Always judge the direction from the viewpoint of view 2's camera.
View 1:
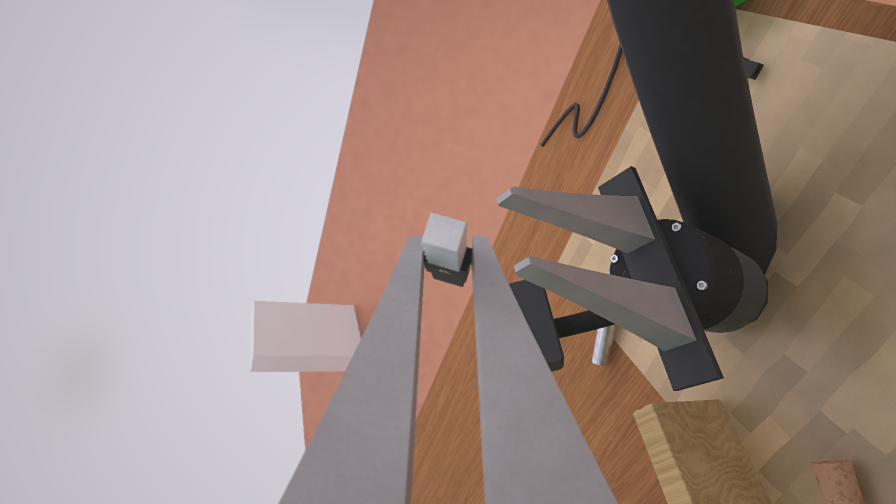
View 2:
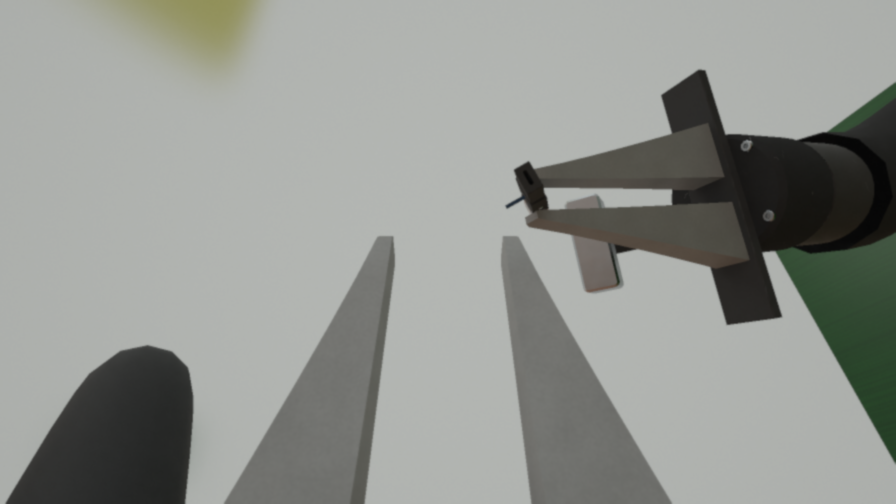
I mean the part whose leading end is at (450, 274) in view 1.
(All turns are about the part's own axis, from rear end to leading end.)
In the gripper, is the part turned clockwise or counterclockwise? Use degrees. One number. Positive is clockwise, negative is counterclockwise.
-17
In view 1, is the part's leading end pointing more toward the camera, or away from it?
Away
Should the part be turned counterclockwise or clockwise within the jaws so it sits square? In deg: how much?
17° clockwise
